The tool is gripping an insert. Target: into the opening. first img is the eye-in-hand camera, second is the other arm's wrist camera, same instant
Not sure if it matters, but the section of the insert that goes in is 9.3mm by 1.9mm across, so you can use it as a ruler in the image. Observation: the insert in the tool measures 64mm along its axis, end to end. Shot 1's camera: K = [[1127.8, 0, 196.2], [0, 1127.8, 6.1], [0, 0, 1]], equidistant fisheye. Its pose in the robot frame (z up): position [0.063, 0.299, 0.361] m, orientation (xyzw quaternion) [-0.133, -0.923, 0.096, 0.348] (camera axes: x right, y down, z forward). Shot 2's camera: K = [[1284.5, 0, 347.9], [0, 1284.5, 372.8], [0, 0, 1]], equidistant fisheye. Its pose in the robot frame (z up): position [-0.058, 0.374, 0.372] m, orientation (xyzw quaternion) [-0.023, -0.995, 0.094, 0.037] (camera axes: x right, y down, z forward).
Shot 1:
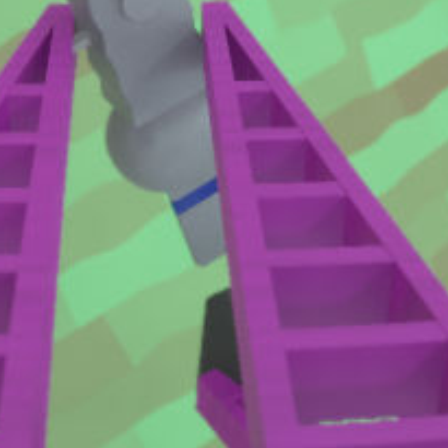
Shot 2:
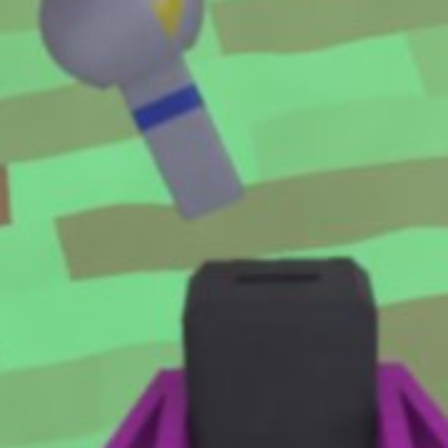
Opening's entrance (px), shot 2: (277, 278)
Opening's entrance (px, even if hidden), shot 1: (289, 295)
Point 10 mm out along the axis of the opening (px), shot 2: (275, 197)
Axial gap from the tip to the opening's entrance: 6 mm
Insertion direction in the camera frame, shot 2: [0.00, 0.92, 0.39]
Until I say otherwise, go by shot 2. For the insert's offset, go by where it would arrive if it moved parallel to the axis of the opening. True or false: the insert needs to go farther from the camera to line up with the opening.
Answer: False
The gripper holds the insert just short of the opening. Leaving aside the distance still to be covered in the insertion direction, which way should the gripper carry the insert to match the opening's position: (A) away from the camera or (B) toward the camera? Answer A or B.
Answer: B
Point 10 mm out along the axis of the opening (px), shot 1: (297, 245)
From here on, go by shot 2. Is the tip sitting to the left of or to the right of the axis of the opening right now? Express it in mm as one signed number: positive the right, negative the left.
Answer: -7
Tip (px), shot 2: (215, 209)
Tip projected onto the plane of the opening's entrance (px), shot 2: (217, 255)
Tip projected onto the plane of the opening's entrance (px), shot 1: (216, 283)
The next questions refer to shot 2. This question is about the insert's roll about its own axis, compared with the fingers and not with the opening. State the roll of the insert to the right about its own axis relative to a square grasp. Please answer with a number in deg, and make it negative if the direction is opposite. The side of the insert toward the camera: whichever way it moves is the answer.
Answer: 27
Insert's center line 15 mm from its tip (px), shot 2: (164, 102)
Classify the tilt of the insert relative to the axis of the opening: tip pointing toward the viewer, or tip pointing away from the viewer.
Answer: Toward
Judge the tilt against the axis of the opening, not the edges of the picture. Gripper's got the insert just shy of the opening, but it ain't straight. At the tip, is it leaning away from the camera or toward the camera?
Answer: Toward
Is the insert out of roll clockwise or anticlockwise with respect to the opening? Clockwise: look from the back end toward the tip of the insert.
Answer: Clockwise
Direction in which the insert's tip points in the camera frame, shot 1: [0.26, 0.81, 0.52]
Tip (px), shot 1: (219, 253)
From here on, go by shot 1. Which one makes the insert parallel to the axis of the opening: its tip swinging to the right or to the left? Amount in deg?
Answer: Left, 18 degrees
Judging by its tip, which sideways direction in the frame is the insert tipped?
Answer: Right
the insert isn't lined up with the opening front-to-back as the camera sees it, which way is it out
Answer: back, away from the camera
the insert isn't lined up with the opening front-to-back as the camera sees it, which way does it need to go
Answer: forward, toward the camera
